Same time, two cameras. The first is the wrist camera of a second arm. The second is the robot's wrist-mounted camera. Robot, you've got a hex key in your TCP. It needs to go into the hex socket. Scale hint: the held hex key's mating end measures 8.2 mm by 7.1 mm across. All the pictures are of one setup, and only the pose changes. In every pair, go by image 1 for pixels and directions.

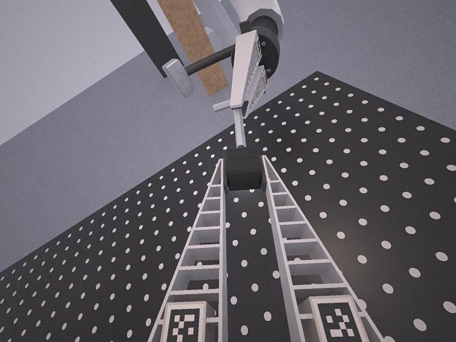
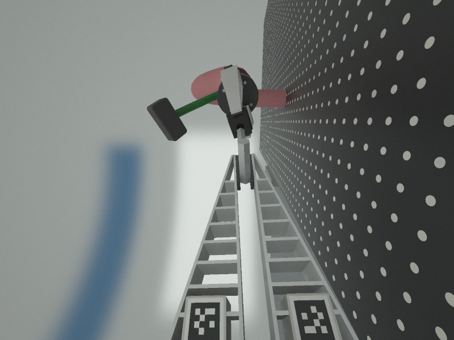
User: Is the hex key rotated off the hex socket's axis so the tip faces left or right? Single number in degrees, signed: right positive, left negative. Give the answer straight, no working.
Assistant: 0

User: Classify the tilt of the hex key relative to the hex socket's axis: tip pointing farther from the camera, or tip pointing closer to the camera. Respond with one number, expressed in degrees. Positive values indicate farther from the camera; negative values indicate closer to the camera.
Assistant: 0

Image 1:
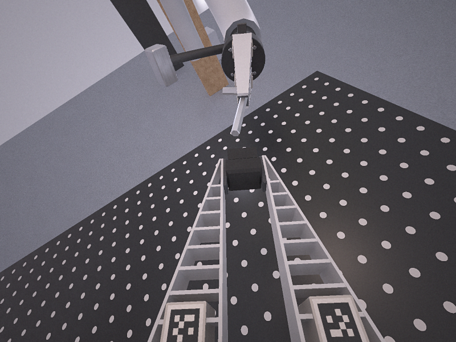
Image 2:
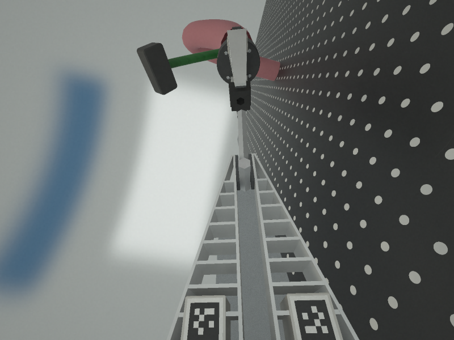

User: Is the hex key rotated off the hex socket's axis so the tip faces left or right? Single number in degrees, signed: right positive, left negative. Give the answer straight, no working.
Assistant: -12

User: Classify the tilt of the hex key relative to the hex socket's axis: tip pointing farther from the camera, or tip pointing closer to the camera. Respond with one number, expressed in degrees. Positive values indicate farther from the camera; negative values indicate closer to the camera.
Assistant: 1
